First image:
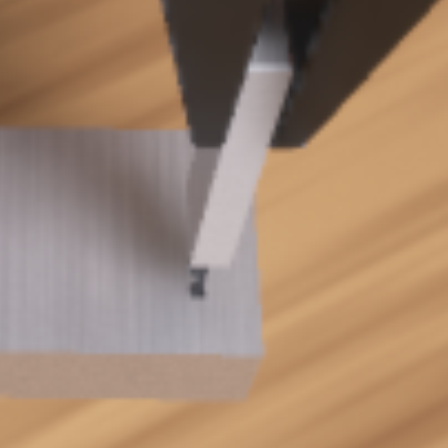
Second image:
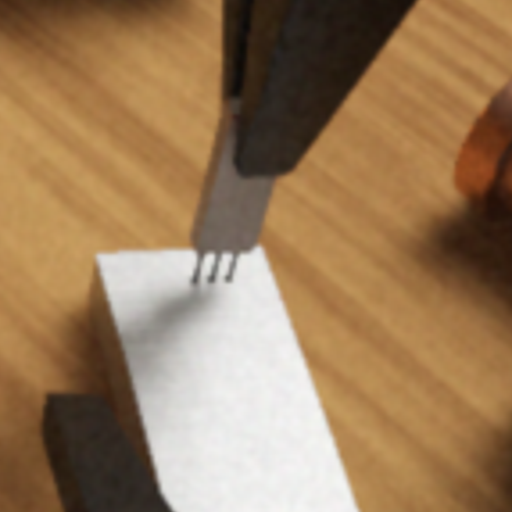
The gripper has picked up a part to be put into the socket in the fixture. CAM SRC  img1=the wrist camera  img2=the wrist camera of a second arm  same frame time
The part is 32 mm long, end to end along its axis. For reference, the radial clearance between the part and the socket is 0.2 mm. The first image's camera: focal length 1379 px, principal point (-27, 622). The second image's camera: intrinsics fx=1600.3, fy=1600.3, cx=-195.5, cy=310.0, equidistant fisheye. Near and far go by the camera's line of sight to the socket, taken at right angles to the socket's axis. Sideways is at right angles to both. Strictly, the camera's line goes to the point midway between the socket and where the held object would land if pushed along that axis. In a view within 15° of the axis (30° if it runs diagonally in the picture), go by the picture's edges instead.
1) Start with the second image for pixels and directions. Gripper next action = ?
It's lined up and straight, so slide it straight in.

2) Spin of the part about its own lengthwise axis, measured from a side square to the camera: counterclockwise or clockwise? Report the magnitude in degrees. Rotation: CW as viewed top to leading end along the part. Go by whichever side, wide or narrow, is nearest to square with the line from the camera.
Unclear from this view: probably between 10° counterclockwise and 40° counterclockwise. A closer look or another angle would help.
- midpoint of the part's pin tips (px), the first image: (195, 267)
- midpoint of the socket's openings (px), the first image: (196, 268)
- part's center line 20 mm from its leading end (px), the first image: (235, 126)
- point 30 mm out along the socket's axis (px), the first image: (260, 38)
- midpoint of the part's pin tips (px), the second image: (211, 279)
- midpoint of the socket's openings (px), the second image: (211, 279)
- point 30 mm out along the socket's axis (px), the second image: (257, 117)
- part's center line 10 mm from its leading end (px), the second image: (226, 228)
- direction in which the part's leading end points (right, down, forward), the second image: [-0.02, 0.68, 0.73]
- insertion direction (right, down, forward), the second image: [-0.02, 0.68, 0.74]
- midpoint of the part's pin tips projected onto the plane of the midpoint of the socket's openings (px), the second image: (211, 280)
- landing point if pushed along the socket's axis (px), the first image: (195, 268)

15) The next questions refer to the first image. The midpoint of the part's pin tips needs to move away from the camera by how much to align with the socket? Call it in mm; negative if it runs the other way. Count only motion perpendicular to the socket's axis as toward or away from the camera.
0.1

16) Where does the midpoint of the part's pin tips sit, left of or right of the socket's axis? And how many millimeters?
0.1 mm left

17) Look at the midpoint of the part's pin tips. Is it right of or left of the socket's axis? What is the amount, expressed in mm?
0.1 mm left
